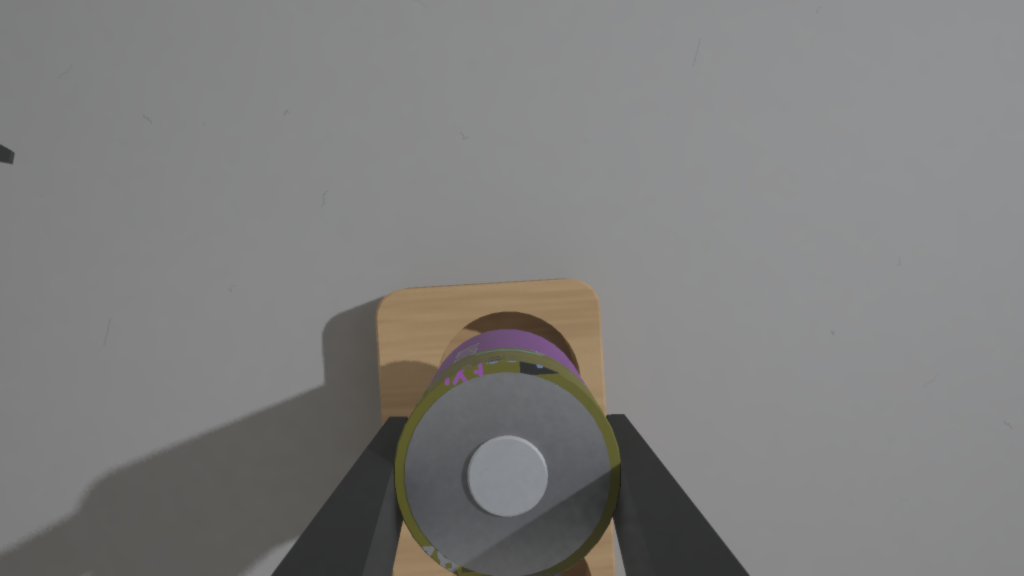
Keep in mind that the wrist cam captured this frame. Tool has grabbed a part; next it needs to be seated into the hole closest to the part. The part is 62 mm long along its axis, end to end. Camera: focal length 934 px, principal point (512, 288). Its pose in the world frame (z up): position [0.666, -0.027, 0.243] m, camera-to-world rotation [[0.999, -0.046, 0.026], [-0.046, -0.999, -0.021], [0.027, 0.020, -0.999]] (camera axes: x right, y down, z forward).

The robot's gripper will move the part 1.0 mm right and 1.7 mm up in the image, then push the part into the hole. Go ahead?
Yes. It's already straight, so go ahead.

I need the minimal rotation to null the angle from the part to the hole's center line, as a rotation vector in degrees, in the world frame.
[-1, 1, 0]

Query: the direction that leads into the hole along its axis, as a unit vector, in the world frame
[0.00, 0.00, -1.00]

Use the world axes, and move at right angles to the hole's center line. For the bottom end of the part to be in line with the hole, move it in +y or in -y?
+y

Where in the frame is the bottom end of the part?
(507, 407)

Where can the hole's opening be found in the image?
(508, 383)

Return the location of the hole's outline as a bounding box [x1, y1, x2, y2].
[437, 311, 580, 454]

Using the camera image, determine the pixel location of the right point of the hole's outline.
(580, 383)

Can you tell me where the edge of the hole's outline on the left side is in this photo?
(436, 383)

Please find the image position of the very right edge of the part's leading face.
(585, 407)

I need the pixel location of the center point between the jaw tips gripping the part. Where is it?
(507, 447)

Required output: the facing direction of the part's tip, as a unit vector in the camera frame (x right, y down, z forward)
[-0.01, -0.03, 1.00]

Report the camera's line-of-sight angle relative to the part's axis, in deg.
9°

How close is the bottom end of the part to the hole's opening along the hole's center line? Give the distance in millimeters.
Can't tell exactly when looking along the axis: probably 21 to 44 mm. A side view would settle it.

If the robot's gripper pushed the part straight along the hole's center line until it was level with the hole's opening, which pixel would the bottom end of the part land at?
(504, 390)
